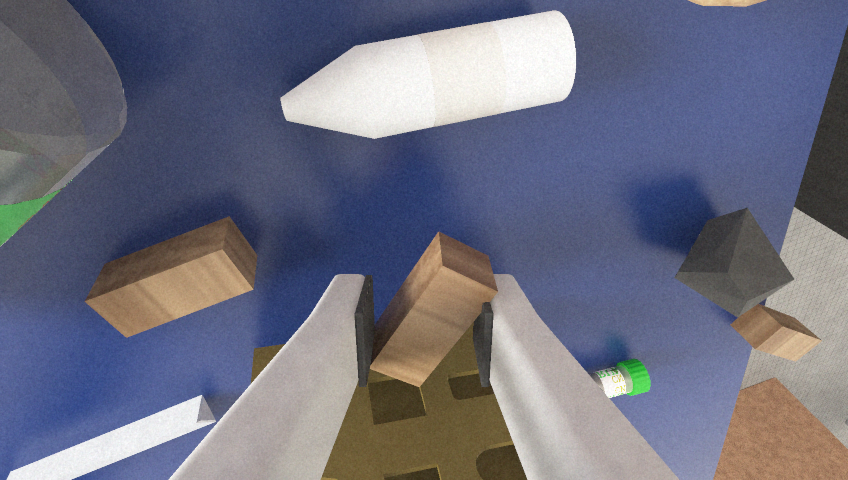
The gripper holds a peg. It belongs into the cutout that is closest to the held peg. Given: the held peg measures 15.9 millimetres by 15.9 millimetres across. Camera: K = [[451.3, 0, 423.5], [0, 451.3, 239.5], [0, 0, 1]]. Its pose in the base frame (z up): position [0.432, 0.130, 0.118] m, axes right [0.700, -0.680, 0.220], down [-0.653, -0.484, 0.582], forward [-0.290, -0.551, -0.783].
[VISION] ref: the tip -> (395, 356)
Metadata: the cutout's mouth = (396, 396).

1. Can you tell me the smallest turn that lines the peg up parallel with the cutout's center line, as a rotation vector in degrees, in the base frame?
[-1, 1, 29]
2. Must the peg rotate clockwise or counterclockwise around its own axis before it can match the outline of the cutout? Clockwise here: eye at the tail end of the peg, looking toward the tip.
counterclockwise
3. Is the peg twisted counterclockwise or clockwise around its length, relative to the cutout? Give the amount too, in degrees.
12° clockwise
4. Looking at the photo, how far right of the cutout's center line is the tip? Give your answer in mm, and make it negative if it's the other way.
-0.4
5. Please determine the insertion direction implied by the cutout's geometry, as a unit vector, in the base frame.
[-0.72, -0.69, 0.00]
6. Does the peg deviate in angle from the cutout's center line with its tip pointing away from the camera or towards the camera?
towards
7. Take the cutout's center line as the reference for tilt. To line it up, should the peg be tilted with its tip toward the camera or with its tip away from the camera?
Tilt it 4° with its tip away from the camera.
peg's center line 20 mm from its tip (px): (430, 309)
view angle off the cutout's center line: 35°
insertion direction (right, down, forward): [-0.04, 0.81, 0.59]
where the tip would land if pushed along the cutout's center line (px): (395, 393)
